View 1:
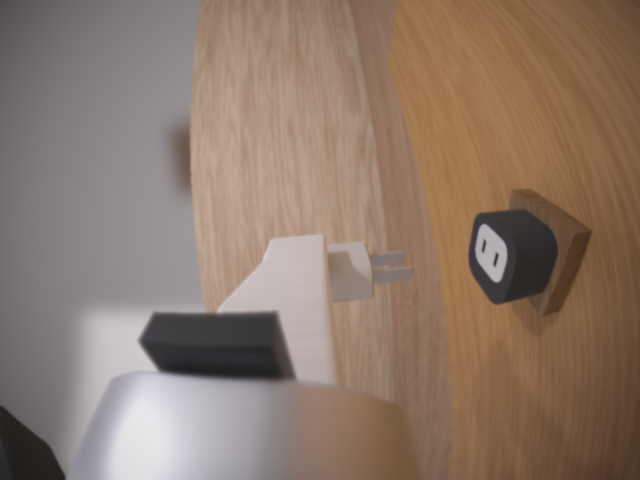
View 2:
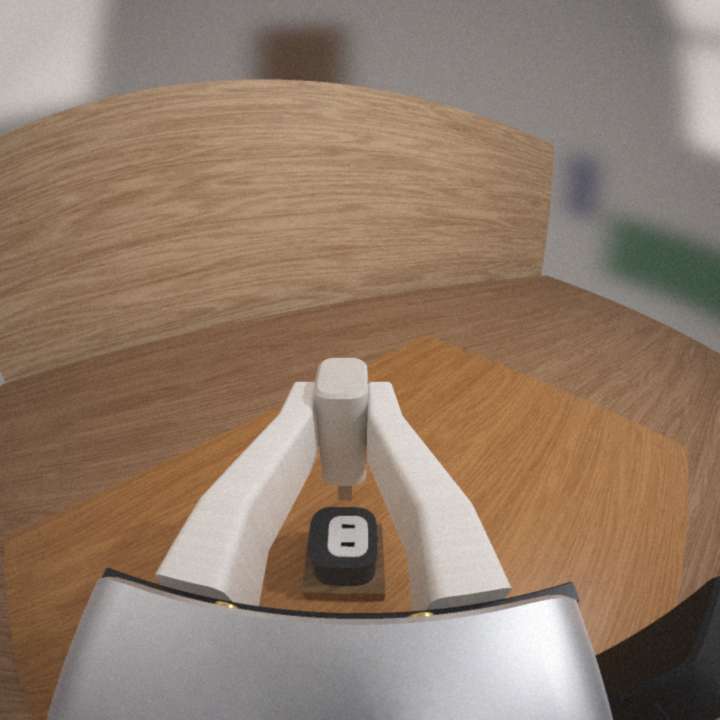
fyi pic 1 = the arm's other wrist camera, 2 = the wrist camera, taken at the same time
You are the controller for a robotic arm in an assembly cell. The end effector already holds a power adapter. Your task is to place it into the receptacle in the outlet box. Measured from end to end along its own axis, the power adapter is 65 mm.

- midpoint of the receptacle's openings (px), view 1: (489, 252)
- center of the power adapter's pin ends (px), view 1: (407, 264)
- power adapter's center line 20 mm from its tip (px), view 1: (365, 269)
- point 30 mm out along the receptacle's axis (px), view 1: (436, 260)
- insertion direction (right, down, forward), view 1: [0.99, -0.10, -0.04]
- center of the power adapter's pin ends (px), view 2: (345, 489)
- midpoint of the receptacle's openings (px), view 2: (348, 535)
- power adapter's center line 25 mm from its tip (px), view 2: (344, 453)
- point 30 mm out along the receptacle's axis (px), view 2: (346, 506)
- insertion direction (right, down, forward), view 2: [0.00, 0.88, 0.48]
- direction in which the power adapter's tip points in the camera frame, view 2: [0.00, 0.87, 0.48]
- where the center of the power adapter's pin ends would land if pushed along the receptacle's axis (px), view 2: (348, 535)
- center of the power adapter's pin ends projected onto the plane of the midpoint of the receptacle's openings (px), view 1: (490, 253)

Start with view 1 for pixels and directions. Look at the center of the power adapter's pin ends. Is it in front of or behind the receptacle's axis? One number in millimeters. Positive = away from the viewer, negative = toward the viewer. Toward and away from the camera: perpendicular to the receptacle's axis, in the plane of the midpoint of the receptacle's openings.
-0.4

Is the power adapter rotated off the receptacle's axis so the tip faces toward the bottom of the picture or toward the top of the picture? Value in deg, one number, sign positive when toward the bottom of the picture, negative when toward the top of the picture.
0
